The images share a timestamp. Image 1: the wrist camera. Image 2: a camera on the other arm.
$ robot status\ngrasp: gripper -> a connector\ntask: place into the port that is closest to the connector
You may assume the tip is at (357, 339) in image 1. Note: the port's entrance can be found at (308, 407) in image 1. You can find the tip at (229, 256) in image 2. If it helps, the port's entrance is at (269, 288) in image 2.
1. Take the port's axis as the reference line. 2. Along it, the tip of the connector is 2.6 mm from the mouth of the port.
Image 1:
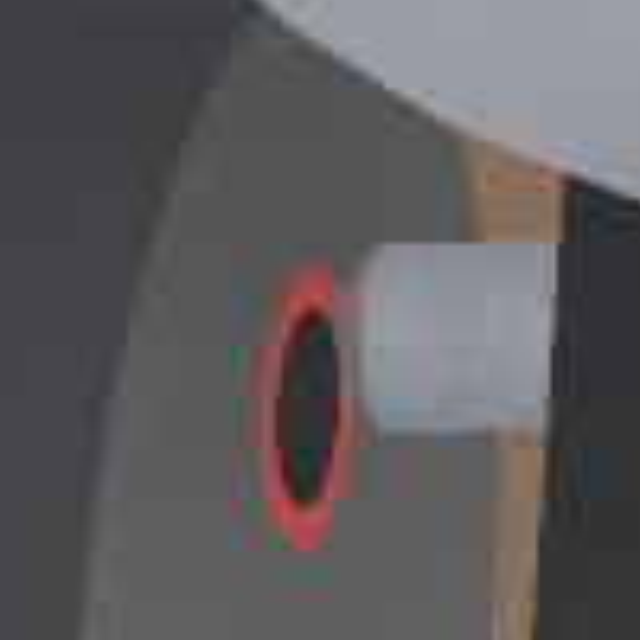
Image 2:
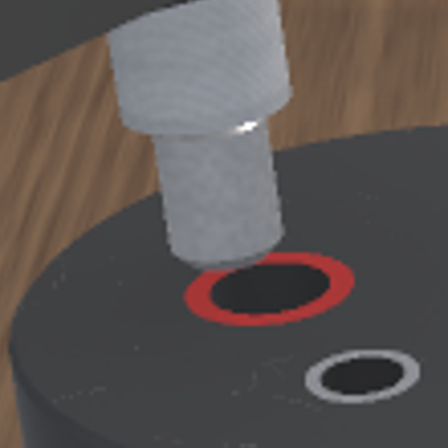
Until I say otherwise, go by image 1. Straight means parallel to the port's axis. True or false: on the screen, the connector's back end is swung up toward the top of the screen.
True
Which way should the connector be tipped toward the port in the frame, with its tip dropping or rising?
rising
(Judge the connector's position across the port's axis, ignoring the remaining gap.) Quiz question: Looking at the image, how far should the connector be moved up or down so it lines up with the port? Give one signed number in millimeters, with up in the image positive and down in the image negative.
-3.6 mm
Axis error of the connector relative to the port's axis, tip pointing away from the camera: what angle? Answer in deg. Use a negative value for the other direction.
-1
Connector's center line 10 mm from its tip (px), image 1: (549, 333)
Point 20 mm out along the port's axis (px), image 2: (242, 75)
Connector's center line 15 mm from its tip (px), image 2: (204, 94)
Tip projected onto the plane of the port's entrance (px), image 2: (232, 283)
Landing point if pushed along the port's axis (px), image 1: (307, 338)
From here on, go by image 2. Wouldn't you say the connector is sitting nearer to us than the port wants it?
No
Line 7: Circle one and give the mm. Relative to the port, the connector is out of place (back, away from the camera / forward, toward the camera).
Back, away from the camera, 2.0 mm
